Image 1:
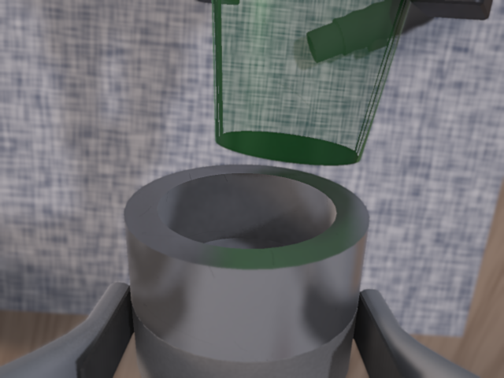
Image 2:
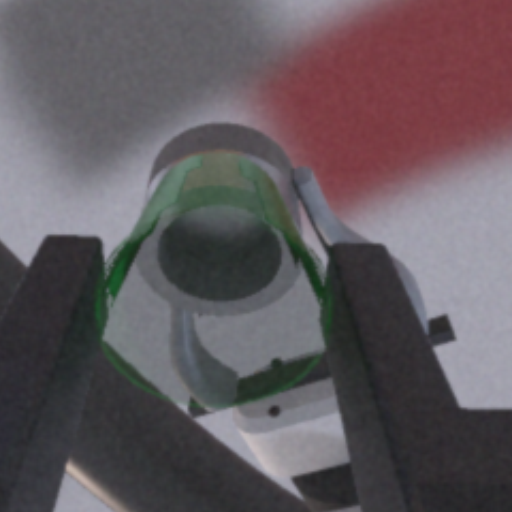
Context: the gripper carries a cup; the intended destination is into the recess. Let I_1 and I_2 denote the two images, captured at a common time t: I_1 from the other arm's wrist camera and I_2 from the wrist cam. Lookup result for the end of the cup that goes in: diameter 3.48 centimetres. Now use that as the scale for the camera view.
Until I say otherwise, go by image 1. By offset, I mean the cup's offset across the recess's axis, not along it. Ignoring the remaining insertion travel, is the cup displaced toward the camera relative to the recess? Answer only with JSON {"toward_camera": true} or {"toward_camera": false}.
{"toward_camera": false}

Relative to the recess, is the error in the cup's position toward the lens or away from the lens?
Away from the lens

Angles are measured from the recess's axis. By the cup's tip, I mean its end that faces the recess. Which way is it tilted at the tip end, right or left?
left

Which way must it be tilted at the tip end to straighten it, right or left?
right

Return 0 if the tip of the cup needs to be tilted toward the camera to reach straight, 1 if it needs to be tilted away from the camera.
1

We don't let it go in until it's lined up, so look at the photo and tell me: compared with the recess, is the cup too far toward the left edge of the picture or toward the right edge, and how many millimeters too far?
Toward the right edge, 8 mm
